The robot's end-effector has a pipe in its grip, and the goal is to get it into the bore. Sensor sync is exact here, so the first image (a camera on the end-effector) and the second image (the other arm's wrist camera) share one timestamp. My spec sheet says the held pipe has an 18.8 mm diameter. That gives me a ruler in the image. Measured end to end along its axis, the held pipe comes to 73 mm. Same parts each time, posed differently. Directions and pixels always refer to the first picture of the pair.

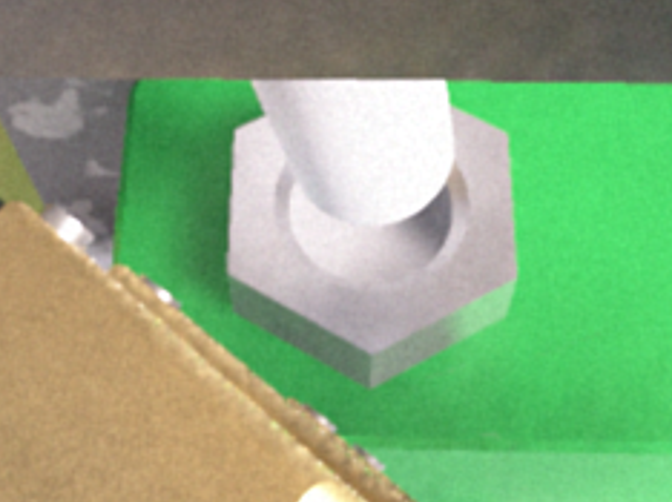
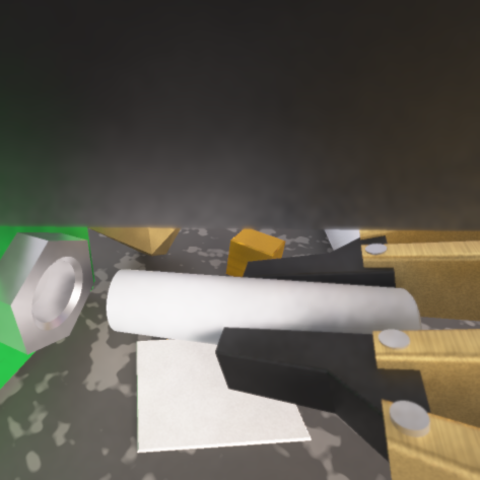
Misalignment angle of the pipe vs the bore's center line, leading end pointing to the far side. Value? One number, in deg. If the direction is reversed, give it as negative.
+9

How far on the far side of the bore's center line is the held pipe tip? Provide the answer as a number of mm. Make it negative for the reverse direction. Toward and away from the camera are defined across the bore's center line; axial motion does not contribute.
-5.6

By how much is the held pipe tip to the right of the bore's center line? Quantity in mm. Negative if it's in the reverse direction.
-0.6

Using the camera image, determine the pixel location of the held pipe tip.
(370, 148)

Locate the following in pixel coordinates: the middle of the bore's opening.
(371, 201)

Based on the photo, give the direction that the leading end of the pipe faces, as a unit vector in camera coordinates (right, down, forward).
[0.16, 0.39, 0.91]

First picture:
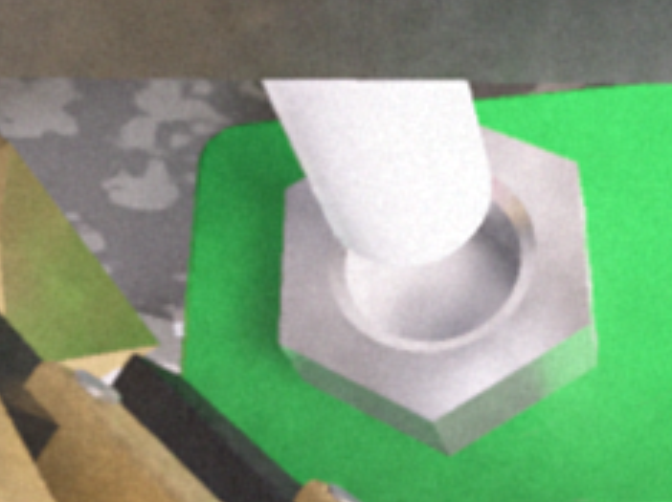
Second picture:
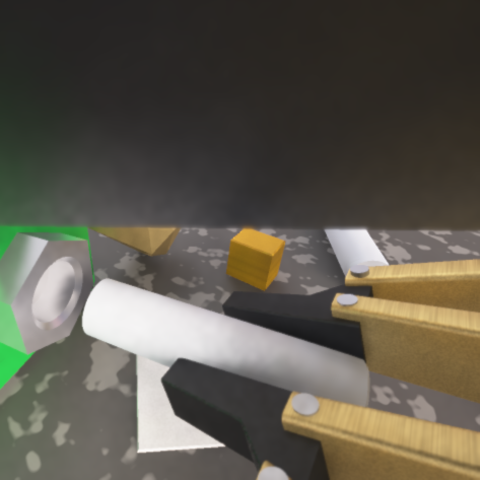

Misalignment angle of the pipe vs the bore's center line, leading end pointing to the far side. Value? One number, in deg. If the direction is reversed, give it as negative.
0

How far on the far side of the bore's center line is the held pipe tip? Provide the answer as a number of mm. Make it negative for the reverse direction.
-0.4

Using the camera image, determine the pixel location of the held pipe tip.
(406, 190)

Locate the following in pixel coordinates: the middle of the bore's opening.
(429, 252)

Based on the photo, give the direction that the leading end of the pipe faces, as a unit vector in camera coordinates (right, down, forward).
[0.24, 0.53, 0.81]

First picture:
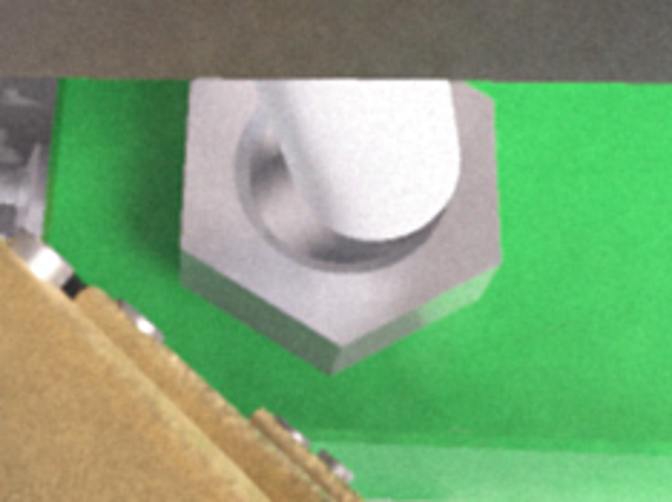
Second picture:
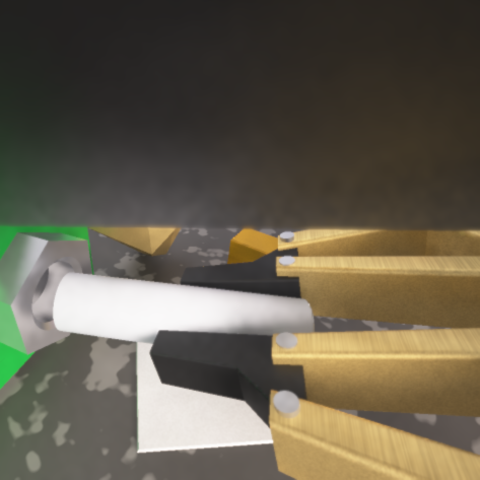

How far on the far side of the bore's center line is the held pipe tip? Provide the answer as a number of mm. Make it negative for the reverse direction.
-0.4

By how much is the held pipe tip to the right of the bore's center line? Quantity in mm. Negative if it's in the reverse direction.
+3.4

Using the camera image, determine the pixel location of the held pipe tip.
(376, 162)

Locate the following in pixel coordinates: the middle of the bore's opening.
(342, 170)

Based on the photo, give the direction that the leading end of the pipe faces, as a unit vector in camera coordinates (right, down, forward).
[0.17, 0.44, 0.88]

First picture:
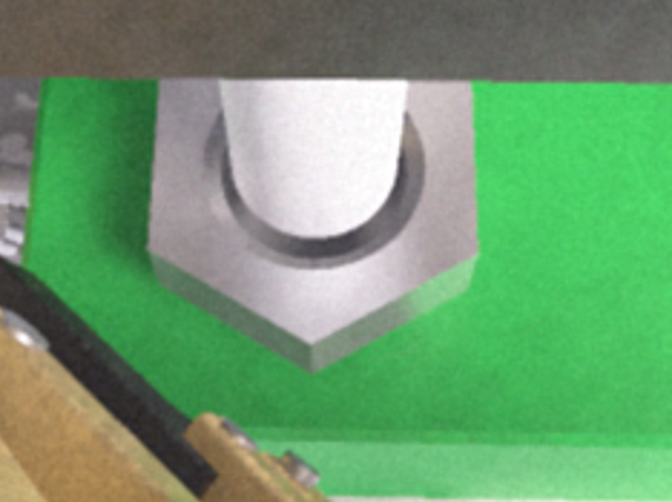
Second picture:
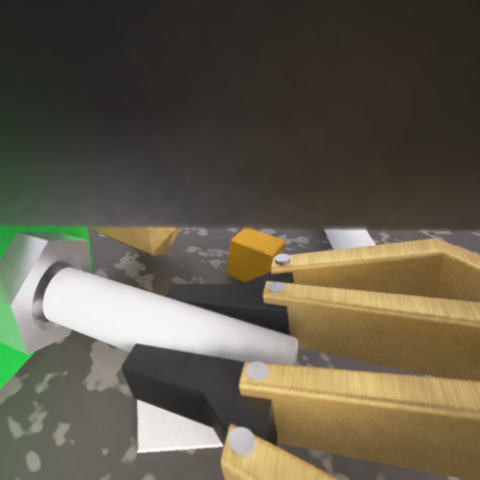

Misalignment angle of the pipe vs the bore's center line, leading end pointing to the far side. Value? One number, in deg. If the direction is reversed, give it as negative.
0

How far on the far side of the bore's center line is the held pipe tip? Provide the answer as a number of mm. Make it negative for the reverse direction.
0.0

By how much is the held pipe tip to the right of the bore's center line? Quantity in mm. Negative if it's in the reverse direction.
0.0

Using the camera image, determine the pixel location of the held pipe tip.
(313, 160)

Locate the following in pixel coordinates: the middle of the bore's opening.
(313, 164)

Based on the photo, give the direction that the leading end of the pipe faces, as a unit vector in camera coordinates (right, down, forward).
[0.02, 0.43, 0.90]
